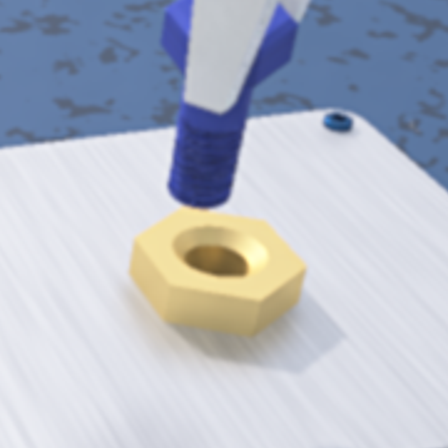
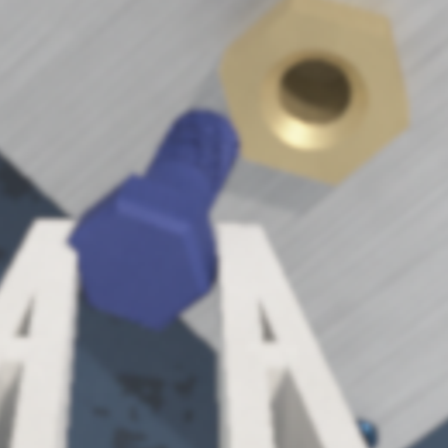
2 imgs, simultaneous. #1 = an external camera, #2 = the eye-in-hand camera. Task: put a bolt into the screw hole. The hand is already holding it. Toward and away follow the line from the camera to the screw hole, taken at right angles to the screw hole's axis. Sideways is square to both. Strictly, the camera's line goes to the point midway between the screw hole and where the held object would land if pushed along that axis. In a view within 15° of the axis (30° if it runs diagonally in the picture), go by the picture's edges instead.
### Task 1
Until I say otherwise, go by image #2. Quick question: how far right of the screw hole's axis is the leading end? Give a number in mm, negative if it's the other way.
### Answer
-10.9
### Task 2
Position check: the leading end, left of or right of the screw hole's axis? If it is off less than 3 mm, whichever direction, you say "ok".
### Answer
Left
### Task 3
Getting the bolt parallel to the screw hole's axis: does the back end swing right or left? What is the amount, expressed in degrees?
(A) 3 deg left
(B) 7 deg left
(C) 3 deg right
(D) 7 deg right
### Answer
D
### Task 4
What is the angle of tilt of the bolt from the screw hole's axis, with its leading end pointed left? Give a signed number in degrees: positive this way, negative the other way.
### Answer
-7
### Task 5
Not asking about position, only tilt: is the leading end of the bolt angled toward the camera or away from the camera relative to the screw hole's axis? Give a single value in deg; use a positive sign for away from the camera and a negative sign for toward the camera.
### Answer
-3
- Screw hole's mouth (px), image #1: (219, 251)
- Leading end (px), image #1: (198, 190)
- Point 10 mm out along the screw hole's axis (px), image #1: (232, 188)
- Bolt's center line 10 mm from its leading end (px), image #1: (210, 127)
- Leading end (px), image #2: (205, 139)
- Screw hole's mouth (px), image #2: (313, 99)
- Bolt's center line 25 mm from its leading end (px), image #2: (140, 261)
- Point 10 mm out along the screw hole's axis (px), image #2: (309, 137)
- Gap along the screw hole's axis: 14.9 mm
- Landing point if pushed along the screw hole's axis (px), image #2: (219, 82)
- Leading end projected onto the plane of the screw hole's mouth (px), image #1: (180, 287)
